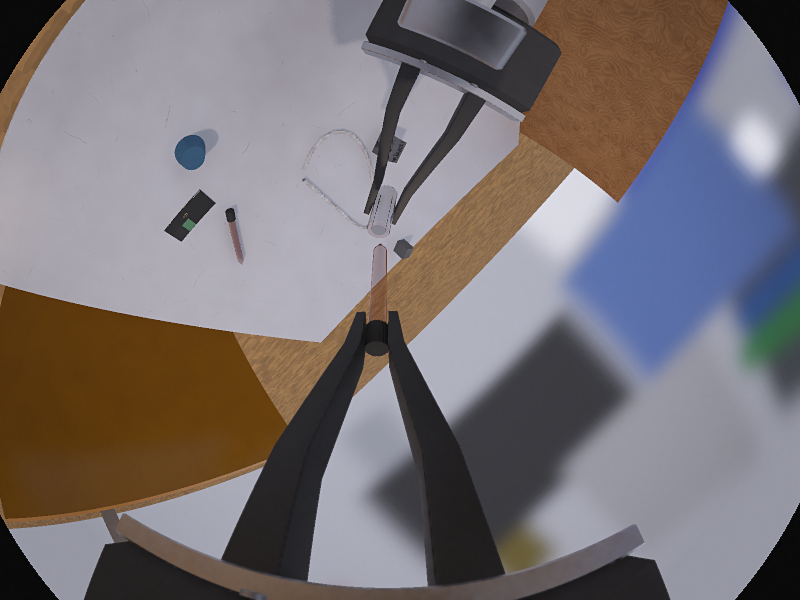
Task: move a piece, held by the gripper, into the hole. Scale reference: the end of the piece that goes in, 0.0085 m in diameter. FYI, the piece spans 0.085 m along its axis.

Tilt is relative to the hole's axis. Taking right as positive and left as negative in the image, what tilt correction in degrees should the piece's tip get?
5°
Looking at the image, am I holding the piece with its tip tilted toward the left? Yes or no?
Yes
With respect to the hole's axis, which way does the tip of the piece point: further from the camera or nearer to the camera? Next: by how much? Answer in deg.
Further, 17 deg
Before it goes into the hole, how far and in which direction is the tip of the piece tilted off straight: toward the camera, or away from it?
17° away from the camera
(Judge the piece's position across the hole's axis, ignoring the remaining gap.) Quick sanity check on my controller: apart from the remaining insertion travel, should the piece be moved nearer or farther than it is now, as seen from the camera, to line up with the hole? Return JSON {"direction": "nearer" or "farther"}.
{"direction": "nearer"}
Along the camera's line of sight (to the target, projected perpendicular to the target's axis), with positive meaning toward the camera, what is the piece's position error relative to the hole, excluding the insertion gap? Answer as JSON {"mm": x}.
{"mm": -1.8}
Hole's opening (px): [378, 230]
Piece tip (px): [380, 244]
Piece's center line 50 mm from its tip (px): [378, 295]
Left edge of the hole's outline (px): [371, 228]
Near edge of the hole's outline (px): [379, 225]
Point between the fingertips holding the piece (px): [377, 323]
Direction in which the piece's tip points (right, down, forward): [-0.03, -0.68, 0.73]
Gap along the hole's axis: 11.1 mm
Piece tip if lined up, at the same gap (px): [375, 241]
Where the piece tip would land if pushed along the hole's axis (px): [383, 233]
